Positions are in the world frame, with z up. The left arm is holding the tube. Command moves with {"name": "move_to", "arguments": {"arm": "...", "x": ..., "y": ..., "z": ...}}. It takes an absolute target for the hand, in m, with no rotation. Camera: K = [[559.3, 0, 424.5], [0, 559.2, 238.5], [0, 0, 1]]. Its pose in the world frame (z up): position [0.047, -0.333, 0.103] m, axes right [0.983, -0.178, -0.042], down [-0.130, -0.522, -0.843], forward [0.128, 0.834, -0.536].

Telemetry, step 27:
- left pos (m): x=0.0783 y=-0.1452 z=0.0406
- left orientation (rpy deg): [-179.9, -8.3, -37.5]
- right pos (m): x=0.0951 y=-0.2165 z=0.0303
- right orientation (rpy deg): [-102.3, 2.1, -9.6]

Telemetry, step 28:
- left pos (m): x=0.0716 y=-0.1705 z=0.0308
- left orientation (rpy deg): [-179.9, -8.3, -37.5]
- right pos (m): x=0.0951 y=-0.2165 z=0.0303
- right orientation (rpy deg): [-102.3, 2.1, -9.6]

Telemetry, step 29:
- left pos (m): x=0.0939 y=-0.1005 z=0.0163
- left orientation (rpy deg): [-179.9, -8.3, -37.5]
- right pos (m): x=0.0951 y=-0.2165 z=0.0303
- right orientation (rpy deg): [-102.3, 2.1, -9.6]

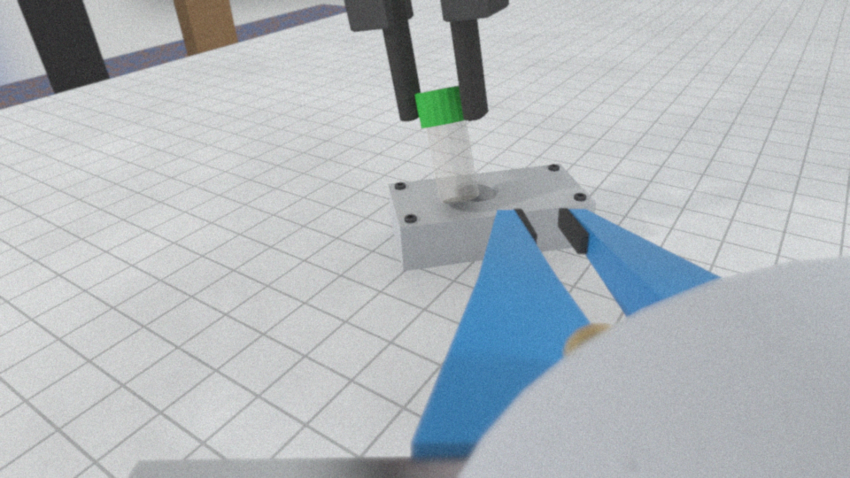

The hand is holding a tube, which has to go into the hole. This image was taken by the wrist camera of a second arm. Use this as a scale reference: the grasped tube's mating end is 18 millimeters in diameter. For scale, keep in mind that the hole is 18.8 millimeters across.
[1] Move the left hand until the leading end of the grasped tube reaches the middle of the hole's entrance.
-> {"name": "move_to", "arguments": {"arm": "left", "x": 0.1053, "y": -0.0872, "z": 0.0123}}

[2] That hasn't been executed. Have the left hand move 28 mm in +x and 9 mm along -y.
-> {"name": "move_to", "arguments": {"arm": "left", "x": 0.1219, "y": -0.1095, "z": 0.0163}}

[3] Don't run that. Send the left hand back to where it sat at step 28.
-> {"name": "move_to", "arguments": {"arm": "left", "x": 0.0716, "y": -0.1705, "z": 0.0308}}
